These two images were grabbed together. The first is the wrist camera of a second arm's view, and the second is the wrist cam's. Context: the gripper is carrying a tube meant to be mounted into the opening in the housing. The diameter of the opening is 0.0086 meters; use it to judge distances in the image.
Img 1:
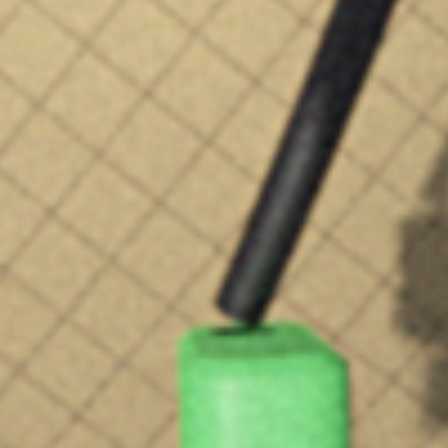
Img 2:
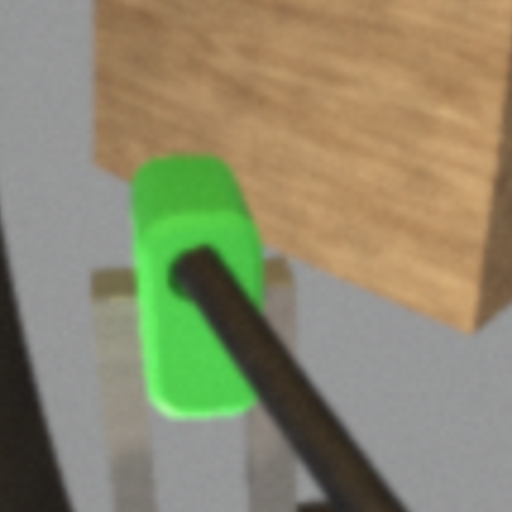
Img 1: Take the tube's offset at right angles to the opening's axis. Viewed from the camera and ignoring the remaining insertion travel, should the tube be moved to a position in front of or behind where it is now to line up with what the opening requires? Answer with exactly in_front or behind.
in_front

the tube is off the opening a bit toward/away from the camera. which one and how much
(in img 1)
away, 2.7 mm

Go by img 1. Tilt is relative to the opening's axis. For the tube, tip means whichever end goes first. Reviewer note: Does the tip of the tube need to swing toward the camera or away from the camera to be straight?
The tip needs to swing 23° toward the camera.

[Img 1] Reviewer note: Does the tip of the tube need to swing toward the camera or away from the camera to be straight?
The tip needs to swing 23° toward the camera.

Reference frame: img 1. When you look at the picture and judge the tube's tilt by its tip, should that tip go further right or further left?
The tip should go further right.

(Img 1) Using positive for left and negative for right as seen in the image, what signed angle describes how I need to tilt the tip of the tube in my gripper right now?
-22°

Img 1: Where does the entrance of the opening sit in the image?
(242, 330)

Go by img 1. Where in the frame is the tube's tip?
(239, 310)

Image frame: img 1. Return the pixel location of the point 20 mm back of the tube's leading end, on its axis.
(298, 170)

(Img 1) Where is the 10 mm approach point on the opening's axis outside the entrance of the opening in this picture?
(239, 249)

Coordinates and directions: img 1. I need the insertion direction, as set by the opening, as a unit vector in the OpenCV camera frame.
[0.04, 0.98, -0.17]

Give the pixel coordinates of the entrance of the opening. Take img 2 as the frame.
(196, 275)

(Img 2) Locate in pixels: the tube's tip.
(196, 263)

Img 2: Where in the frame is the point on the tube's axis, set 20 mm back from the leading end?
(265, 363)

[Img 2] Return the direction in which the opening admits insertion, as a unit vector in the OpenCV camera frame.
[-0.25, -0.25, 0.94]

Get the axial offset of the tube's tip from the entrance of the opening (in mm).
2.2

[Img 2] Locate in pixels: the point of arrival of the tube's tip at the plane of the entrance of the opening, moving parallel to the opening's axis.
(195, 257)

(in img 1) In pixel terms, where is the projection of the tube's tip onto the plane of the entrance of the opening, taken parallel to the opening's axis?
(239, 327)
